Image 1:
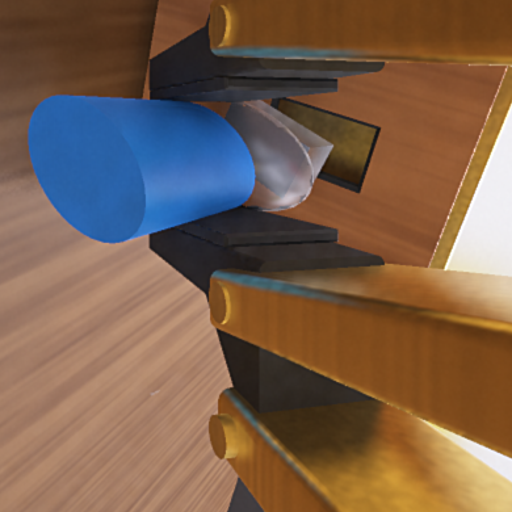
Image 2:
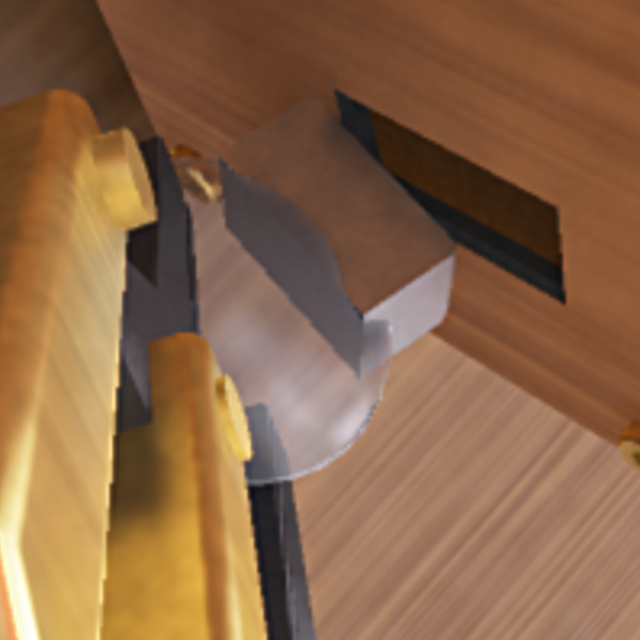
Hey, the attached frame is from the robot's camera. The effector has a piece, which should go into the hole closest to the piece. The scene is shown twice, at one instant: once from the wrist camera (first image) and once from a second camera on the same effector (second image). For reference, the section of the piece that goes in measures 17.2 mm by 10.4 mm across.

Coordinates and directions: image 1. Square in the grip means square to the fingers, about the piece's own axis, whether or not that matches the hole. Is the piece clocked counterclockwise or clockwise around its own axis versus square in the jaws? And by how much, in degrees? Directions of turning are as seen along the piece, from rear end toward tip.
clockwise, 30°
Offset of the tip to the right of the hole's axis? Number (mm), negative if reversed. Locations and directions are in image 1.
-4.8
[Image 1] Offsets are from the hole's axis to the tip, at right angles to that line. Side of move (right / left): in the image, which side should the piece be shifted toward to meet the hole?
Right
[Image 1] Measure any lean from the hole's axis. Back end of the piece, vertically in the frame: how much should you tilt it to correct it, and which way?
8°, down
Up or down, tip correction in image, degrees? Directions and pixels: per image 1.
Up 8°
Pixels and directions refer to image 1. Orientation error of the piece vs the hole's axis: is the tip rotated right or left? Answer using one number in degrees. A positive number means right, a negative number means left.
+10
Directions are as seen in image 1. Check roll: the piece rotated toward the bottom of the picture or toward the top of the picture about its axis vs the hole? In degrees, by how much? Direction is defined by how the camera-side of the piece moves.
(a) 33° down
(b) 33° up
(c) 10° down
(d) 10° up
c
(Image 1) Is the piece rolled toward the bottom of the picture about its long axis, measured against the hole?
yes
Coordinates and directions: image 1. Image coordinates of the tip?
[284, 144]
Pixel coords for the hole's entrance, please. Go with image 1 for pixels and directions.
[315, 142]
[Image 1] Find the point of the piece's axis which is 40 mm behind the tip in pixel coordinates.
[133, 160]
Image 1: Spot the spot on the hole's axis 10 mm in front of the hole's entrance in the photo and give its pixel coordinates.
[294, 155]
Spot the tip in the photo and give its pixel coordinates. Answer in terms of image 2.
[382, 205]
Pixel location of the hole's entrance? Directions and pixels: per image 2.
[450, 197]
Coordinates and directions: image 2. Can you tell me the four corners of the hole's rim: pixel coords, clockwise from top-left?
[343, 99], [548, 208], [556, 295], [366, 187]
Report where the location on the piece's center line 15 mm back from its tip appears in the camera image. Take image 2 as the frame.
[223, 312]
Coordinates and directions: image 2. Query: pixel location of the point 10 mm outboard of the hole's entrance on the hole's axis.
[363, 293]
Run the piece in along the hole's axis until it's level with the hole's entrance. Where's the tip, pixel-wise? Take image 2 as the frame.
[404, 181]
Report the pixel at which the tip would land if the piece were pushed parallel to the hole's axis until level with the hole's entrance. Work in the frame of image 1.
[289, 141]
